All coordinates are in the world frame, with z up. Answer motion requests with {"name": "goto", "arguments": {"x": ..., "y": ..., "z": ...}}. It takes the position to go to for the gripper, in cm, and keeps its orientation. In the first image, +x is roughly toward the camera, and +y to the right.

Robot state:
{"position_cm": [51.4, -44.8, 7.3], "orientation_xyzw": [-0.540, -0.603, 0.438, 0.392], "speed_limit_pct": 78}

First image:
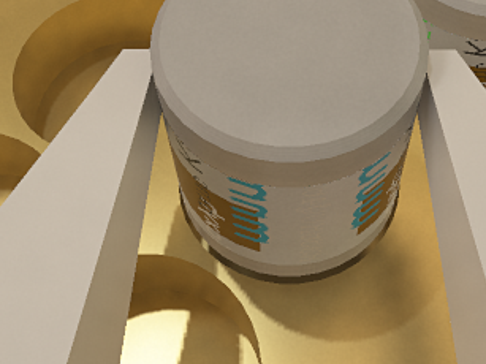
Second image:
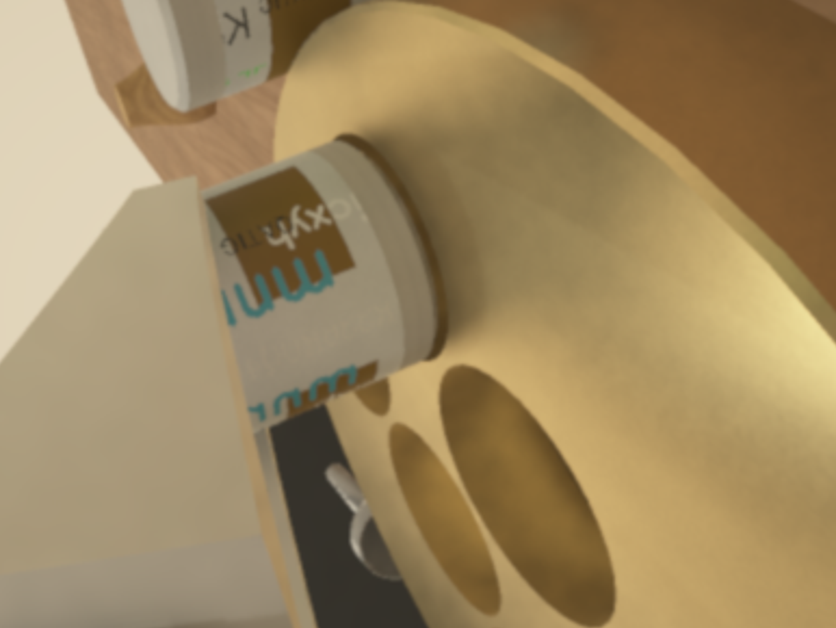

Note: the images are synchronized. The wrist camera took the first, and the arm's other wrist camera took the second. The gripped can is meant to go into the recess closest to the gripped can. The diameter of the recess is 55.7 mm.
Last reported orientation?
[-0.540, -0.603, 0.438, 0.392]

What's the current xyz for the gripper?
[51.4, -44.8, 7.3]
